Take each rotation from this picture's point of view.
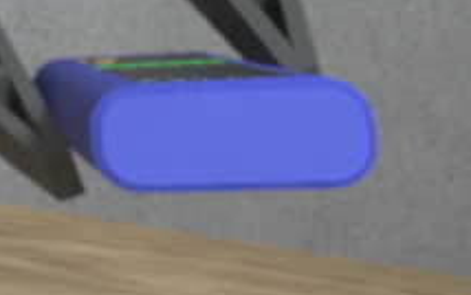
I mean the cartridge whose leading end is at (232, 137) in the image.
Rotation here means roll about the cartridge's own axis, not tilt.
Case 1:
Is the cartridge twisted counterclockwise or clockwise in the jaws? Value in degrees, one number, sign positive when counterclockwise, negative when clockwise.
-19
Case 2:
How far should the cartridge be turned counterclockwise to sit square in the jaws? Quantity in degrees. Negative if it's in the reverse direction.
19
